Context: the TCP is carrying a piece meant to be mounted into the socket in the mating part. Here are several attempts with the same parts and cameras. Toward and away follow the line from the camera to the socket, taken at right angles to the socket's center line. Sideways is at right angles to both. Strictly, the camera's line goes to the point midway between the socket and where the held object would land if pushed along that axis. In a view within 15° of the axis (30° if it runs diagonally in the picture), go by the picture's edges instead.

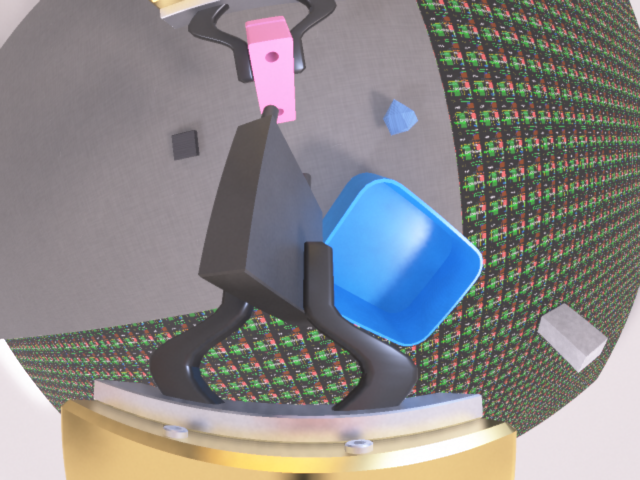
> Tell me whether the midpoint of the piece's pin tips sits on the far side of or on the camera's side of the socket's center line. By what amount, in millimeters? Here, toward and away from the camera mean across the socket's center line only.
0.0 mm
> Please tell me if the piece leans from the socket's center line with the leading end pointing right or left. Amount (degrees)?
right, 12.4°
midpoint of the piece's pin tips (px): [289, 146]
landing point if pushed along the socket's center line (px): [275, 87]

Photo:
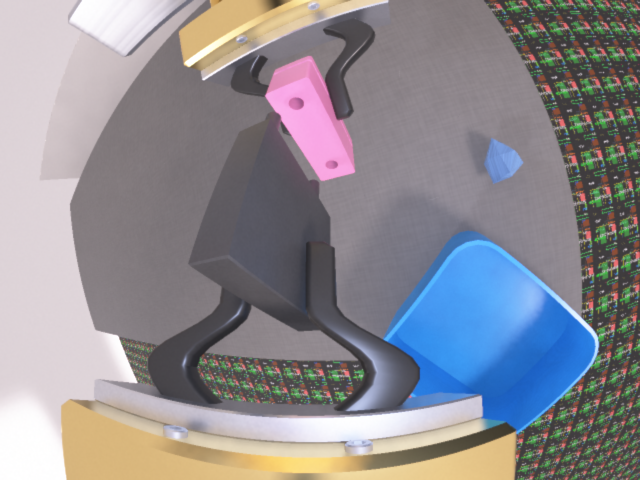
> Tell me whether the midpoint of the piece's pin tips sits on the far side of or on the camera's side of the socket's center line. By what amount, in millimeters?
far side, 2.2 mm
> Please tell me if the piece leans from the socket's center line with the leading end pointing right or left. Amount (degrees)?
right, 1.6°
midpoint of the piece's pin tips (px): [295, 153]
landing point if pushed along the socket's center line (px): [297, 139]

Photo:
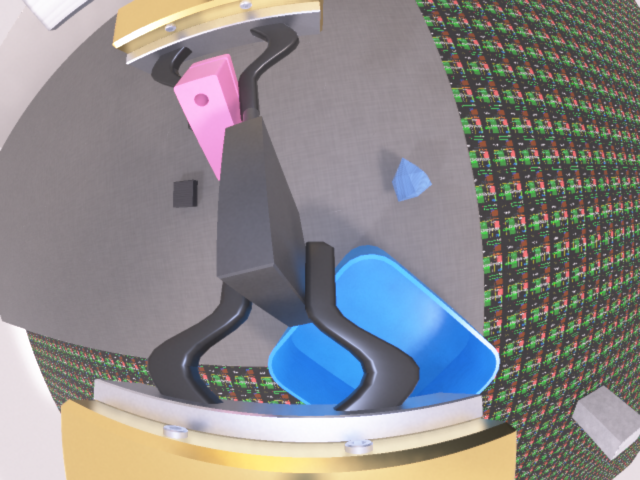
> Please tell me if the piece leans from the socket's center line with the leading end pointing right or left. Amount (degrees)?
left, 6.2°
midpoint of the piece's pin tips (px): [266, 150]
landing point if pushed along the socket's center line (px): [267, 138]

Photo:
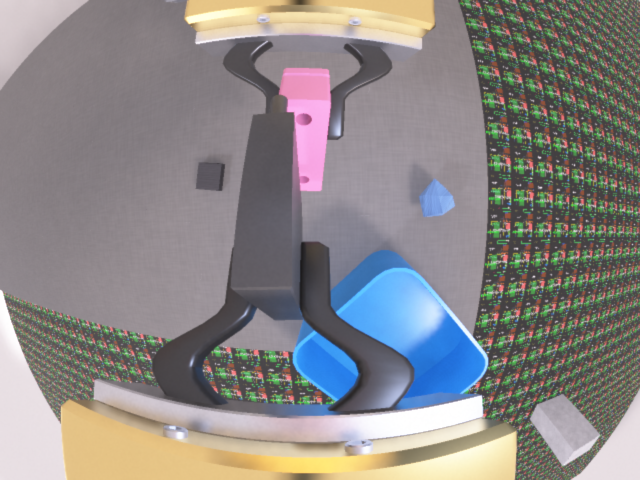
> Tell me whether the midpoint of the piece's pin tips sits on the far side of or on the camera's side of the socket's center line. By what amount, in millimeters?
camera's side, 8.0 mm
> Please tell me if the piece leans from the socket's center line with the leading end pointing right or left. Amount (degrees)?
left, 2.1°
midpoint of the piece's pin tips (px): [284, 138]
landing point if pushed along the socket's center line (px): [284, 137]

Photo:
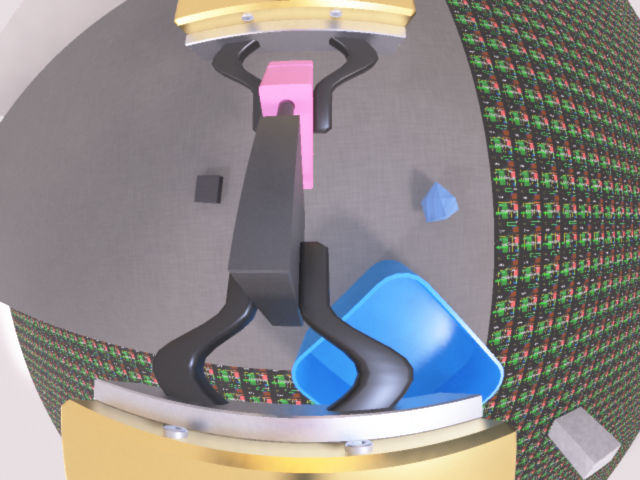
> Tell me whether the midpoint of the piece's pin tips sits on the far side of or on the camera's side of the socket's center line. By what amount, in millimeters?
0.0 mm
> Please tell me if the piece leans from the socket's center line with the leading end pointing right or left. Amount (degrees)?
0.0°
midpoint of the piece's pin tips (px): [289, 146]
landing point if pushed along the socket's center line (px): [289, 144]

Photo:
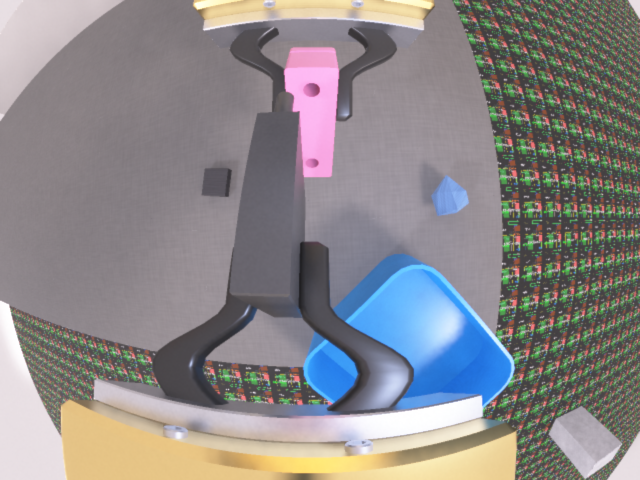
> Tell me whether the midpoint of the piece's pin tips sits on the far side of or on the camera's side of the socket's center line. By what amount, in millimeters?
camera's side, 0.8 mm
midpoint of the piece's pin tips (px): [289, 134]
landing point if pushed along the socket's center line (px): [290, 127]

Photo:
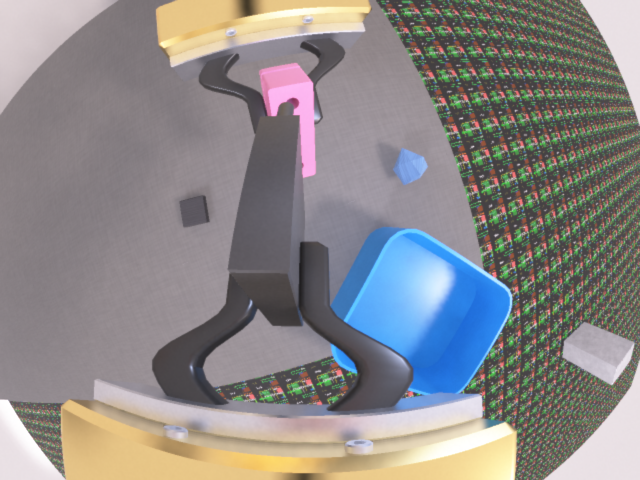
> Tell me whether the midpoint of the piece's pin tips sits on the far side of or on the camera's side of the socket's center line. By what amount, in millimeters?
camera's side, 7.6 mm
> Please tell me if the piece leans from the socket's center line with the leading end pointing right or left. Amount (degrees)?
right, 17.8°
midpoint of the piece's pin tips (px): [289, 146]
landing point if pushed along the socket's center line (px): [282, 128]

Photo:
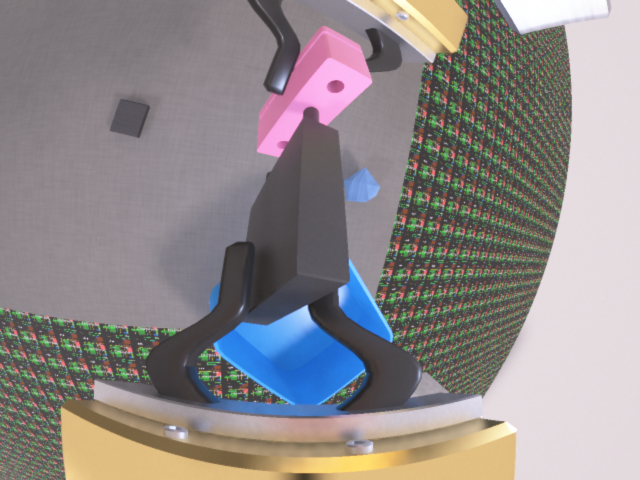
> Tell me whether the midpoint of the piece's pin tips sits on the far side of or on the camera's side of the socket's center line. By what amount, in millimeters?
far side, 10.7 mm
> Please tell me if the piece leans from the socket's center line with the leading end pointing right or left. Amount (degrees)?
right, 4.3°
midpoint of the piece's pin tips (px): [289, 146]
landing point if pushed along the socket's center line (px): [289, 137]
